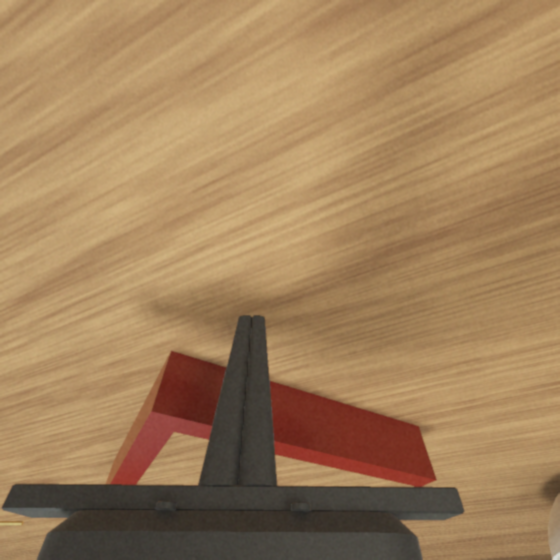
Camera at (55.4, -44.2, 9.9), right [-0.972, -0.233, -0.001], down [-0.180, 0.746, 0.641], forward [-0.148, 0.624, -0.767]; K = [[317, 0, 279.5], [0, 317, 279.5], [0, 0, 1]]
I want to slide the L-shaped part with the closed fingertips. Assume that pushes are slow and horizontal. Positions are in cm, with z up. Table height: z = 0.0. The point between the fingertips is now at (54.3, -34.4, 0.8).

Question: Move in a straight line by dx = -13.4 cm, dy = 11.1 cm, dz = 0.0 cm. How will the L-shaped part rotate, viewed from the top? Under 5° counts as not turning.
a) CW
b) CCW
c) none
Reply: a
